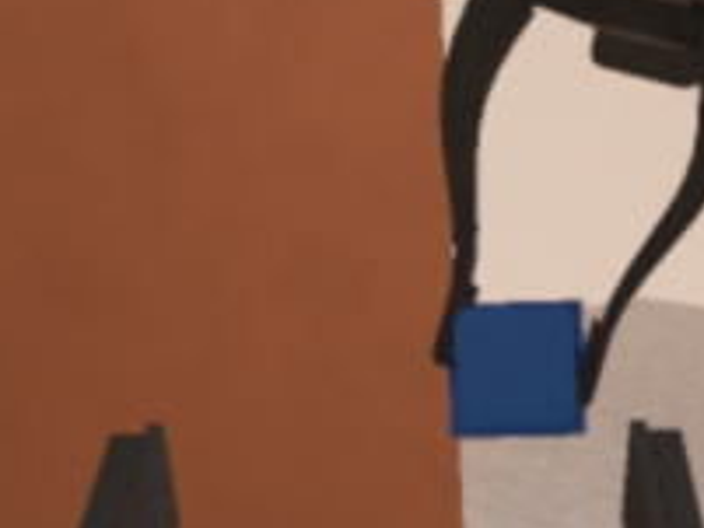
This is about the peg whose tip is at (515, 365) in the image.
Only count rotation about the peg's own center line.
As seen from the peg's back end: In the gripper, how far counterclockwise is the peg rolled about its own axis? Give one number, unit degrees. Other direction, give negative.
-18

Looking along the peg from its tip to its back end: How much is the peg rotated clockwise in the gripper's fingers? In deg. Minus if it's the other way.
-18

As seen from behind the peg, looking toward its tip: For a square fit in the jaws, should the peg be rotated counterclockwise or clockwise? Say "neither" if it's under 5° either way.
counterclockwise

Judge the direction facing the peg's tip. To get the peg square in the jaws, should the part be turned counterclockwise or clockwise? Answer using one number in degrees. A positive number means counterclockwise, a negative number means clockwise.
-18
